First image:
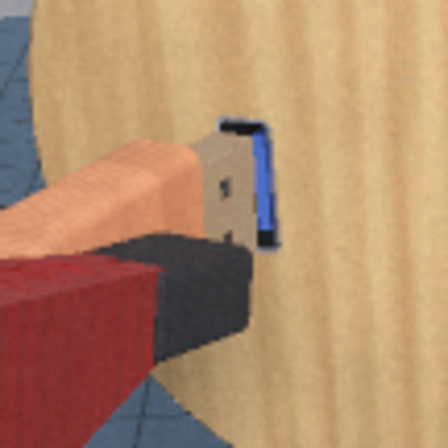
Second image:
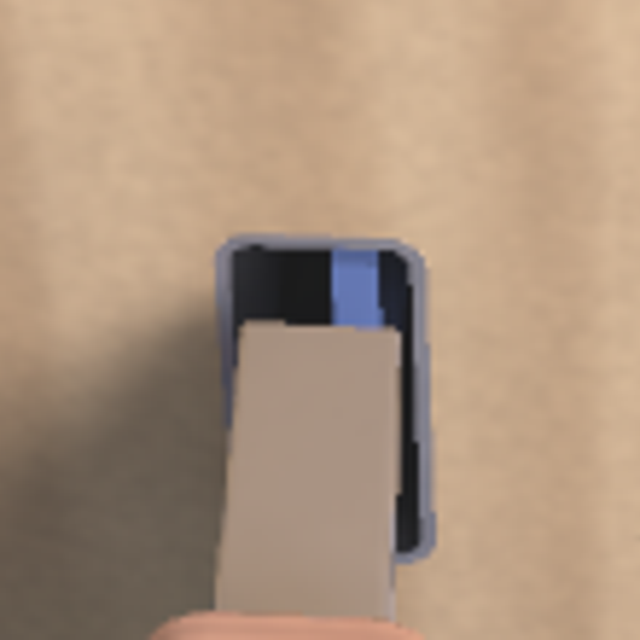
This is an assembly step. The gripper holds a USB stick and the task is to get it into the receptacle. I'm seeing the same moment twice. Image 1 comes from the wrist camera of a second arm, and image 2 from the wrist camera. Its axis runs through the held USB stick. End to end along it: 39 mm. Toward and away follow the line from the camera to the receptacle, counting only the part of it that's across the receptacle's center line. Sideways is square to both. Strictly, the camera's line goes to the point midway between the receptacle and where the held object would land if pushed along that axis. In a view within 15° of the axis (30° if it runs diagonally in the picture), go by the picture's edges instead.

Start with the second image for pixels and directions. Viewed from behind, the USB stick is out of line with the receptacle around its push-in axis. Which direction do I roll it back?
Counterclockwise
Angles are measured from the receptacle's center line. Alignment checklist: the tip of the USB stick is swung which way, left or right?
left
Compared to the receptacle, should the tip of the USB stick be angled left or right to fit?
Right.
